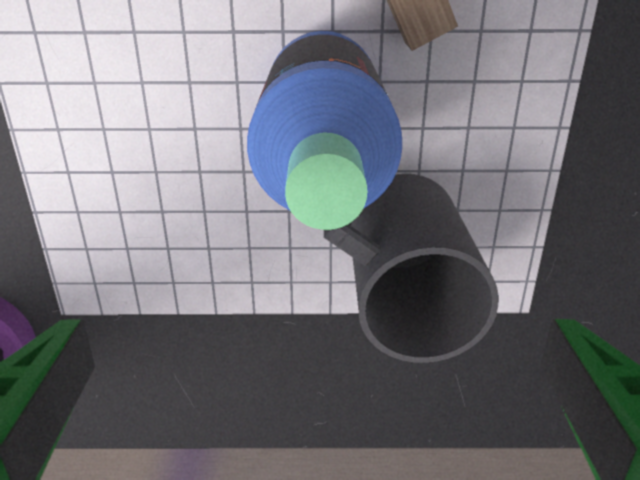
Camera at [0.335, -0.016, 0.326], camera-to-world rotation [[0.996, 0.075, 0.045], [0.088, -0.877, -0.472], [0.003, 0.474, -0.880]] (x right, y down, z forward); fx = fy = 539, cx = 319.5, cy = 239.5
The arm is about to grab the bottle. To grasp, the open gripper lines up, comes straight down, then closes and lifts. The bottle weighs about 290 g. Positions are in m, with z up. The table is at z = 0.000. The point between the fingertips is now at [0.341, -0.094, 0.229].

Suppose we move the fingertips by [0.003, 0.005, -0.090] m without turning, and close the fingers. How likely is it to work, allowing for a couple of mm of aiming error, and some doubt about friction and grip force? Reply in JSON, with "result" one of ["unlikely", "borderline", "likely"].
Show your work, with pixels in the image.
Open fingertips: [187, 176] and [467, 176]
Their height above the table: 0.139 m
Way in: clear.
The fingers overlap it by 0.018 m from their tips.
Width at the pads: 0.027 m
Once gripped, the pads press on it head-on.
Weight: about 290 g
Center of mass: [323, 118], 0.001 m horizontally from the middle of where it's gripped
The pads can hold that.
Answer: {"result": "likely"}

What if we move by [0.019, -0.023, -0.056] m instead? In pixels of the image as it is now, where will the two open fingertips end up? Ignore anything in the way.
[214, 294] and [518, 294]

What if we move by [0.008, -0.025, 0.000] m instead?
[135, 425] and [550, 424]

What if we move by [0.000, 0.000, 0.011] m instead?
[69, 378] and [565, 377]
